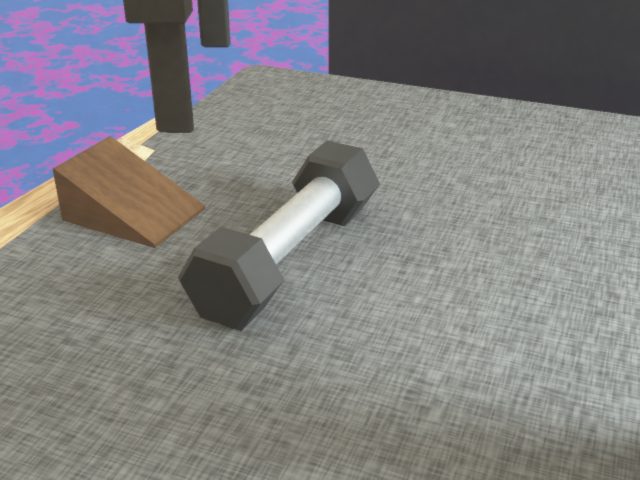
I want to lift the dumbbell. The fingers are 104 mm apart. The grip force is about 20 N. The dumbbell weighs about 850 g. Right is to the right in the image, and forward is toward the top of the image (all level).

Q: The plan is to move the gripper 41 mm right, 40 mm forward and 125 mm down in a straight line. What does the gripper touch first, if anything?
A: The dumbbell
